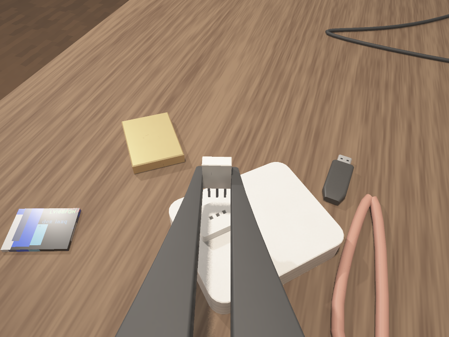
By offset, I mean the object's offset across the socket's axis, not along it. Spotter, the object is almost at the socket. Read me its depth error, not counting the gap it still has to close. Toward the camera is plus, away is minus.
-0.9 mm
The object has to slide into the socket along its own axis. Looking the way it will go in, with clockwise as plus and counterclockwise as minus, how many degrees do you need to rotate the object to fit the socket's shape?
-29°
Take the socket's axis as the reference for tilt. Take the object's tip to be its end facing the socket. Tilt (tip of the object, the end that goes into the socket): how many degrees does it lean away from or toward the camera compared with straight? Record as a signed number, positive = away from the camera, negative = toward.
3°
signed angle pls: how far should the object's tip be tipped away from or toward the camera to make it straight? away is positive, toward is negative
-3°
